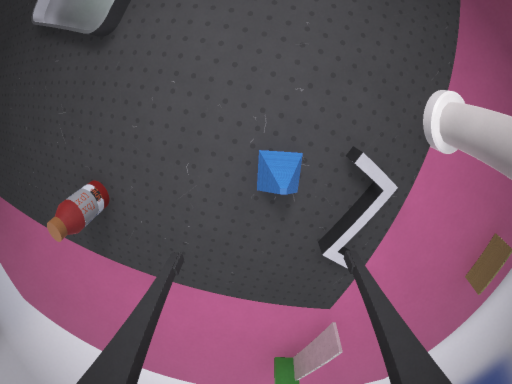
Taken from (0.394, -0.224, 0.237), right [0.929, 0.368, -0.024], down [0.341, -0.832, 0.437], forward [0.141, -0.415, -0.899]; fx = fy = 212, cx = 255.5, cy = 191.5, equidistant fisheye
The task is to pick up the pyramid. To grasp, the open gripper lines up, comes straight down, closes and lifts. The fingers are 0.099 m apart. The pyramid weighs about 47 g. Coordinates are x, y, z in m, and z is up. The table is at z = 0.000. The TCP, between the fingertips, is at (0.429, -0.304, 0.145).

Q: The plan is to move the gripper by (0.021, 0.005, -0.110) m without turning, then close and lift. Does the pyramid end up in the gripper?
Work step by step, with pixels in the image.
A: Open fingertips: (236, 187) and (329, 185)
Their height above the table: 0.036 m
Way in: clear.
The fingers overlap it by 0.017 m from their tips.
Width at the pads: 0.020 m
Once gripped, the pads press on it about 25° from head-on.
Weight: about 47 g
Center of mass: (280, 176), 0.003 m horizontally from the middle of where it's gripped
The pads can hold that.
Answer: Yes.

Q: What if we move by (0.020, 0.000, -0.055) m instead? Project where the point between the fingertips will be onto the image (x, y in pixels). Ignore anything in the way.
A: (285, 217)

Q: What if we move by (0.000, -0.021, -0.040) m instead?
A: (253, 240)
